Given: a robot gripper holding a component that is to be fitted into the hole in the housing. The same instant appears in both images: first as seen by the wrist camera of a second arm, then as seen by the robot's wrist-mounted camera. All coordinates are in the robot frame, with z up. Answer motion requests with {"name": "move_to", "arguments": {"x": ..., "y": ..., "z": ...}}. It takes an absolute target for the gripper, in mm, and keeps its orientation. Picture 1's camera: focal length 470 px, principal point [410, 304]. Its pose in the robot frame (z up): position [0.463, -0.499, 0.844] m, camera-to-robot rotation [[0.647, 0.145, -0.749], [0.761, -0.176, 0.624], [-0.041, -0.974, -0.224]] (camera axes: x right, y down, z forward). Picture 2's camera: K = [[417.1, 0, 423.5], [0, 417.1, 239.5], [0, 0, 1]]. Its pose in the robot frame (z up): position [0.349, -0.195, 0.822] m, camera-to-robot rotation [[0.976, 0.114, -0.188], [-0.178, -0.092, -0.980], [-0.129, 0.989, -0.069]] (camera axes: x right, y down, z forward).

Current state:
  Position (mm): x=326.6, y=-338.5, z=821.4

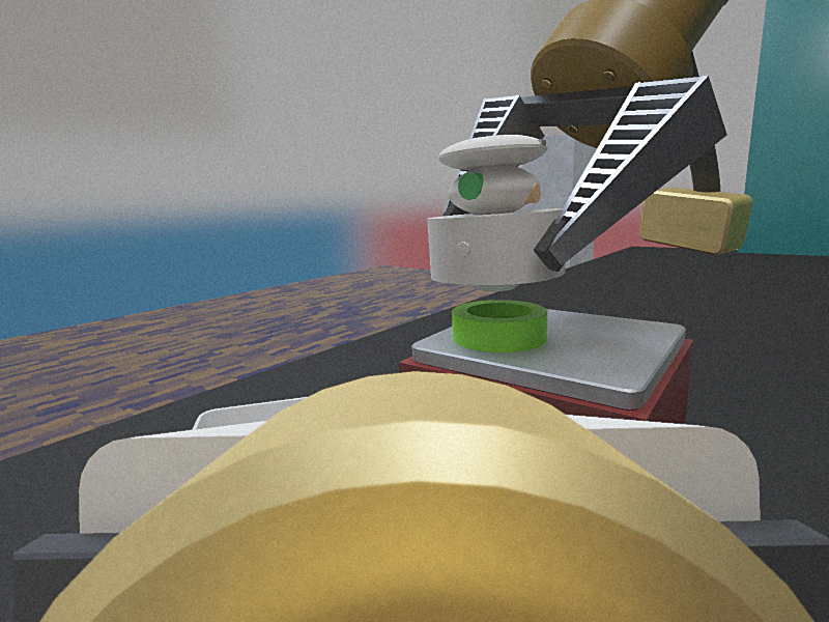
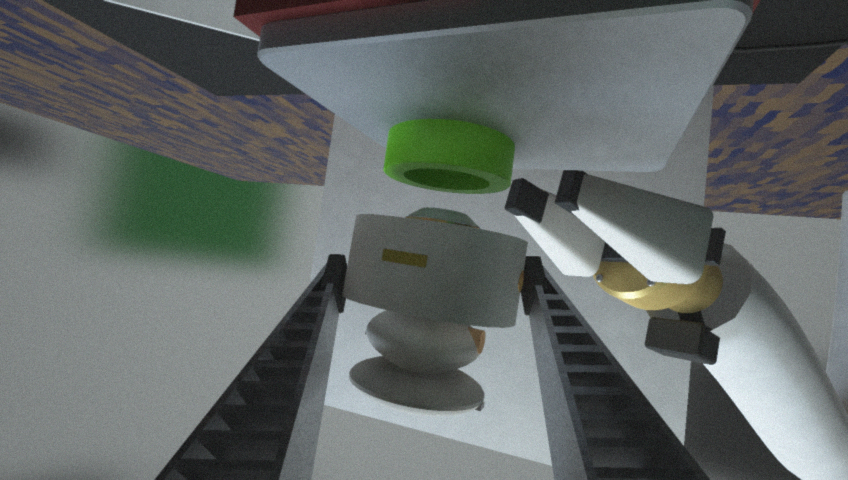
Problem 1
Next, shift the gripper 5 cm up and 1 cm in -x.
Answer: {"name": "move_to", "arguments": {"x": 316.6, "y": -338.5, "z": 871.4}}
